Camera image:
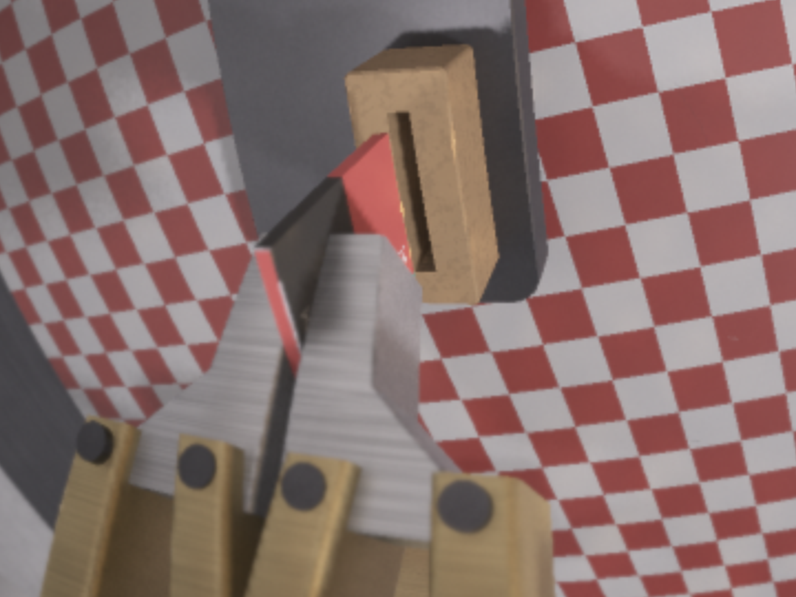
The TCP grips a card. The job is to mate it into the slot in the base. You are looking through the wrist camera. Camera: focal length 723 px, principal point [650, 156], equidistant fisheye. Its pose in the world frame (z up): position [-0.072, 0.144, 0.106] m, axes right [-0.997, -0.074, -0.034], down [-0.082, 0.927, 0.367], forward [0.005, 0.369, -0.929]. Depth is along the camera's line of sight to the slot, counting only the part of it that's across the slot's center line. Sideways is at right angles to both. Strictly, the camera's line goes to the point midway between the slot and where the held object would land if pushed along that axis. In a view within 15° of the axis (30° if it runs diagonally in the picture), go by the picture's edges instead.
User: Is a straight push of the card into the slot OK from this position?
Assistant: Yes. It's lined up and straight, so slide it straight in.
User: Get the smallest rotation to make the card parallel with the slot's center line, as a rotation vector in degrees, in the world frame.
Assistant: [0, 0, 0]
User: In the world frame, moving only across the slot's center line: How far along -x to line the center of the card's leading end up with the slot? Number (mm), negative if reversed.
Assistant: 0.0
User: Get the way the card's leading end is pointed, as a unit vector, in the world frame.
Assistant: [0.00, 0.00, -1.00]
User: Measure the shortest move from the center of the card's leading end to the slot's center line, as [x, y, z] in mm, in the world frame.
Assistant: [0.0, 0.0, 0.0]
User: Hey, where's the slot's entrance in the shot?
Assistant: [411, 195]
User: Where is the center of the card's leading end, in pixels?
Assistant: [396, 215]
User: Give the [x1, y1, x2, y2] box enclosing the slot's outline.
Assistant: [386, 111, 436, 271]
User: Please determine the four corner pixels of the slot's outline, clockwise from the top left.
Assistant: [386, 112], [409, 111], [436, 271], [415, 271]
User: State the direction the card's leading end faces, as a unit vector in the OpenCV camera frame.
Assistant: [0.03, -0.37, 0.93]
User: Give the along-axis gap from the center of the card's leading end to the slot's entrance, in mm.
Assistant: 6.5
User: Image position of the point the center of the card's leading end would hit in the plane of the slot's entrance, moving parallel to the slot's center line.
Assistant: [411, 195]
